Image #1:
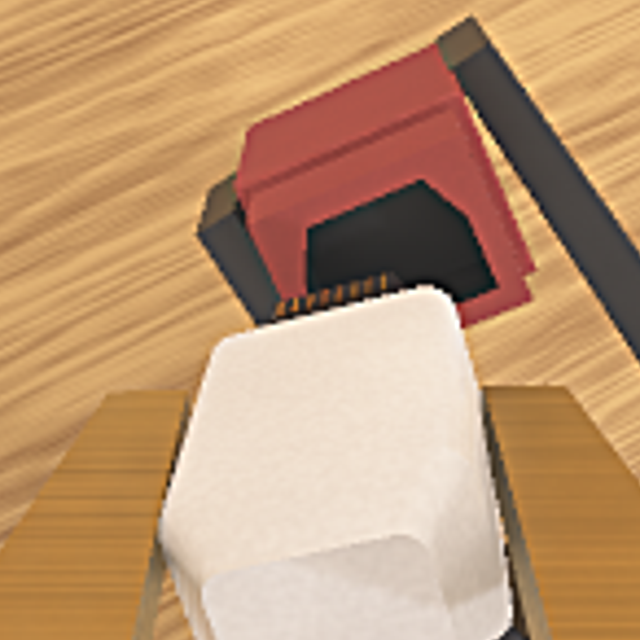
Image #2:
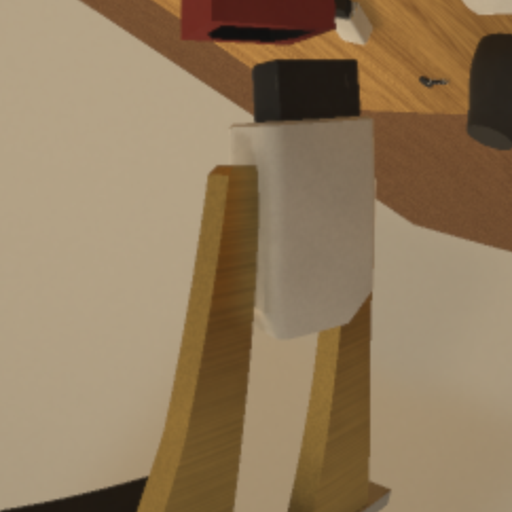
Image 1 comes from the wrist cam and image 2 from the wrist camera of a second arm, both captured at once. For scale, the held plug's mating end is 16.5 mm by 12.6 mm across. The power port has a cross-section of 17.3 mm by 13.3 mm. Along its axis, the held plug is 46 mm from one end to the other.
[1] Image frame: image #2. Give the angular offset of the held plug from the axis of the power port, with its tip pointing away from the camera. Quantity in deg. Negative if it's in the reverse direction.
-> -1
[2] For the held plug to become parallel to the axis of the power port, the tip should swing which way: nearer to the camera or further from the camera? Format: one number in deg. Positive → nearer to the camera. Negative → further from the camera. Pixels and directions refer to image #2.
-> -1
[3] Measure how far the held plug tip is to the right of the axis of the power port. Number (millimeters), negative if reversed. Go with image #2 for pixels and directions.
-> 7.5
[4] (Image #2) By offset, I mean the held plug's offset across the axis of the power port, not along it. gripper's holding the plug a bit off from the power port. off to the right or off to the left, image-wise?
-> to the right
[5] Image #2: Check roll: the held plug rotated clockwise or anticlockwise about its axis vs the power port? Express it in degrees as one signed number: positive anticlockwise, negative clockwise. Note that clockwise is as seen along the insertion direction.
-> -7
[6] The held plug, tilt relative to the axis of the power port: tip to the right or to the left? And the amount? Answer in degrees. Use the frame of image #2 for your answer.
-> left, 3 deg
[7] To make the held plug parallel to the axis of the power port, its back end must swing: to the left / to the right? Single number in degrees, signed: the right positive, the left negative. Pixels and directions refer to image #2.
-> -3
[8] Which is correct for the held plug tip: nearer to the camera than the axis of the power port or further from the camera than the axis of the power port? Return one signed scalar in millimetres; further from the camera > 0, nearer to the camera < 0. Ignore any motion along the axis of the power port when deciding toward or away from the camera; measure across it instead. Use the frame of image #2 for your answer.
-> -1.4
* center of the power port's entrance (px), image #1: (390, 263)
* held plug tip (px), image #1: (351, 346)
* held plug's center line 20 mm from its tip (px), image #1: (344, 441)
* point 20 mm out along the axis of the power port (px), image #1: (401, 338)
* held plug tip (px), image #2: (298, 63)
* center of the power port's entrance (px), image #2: (255, 34)
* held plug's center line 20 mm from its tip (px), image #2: (302, 180)
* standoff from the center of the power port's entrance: 5.4 mm
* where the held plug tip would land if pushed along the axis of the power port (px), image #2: (297, 32)
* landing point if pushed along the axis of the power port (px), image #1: (350, 325)
